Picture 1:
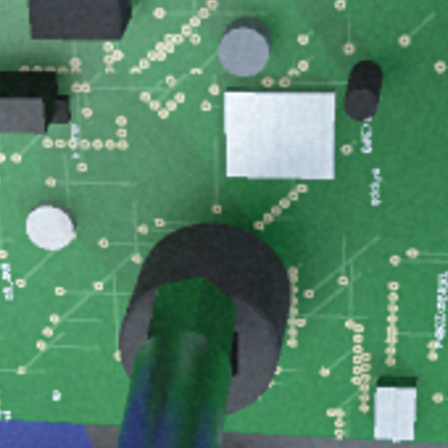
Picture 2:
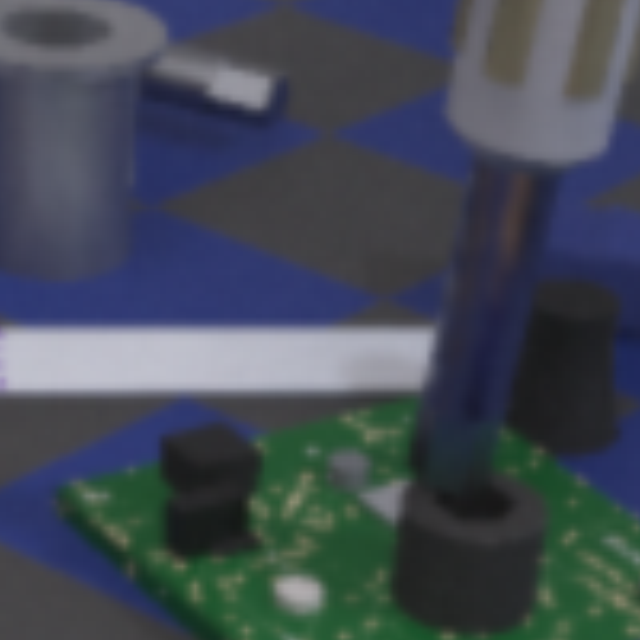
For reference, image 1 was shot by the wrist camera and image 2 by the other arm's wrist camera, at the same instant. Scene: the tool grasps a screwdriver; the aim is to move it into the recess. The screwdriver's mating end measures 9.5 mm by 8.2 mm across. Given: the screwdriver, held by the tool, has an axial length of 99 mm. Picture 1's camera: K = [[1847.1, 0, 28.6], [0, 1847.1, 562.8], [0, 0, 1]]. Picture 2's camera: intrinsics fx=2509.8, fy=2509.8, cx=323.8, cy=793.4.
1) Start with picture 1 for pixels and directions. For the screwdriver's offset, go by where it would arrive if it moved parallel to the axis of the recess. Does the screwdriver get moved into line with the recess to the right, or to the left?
right
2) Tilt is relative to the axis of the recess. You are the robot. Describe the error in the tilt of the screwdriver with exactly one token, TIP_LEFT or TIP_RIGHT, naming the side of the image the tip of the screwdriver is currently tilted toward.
TIP_LEFT
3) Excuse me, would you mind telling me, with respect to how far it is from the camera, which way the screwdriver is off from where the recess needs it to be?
Too near the camera
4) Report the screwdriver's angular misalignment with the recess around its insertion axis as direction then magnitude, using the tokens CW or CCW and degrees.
CW 15
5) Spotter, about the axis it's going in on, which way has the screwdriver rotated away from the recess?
Clockwise
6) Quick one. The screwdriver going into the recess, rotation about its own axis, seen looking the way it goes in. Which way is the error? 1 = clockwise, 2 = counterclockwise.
1
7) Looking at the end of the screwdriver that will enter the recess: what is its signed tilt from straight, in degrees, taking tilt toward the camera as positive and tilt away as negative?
4°
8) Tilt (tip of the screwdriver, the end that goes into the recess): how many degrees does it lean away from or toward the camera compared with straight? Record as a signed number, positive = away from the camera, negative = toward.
-4°
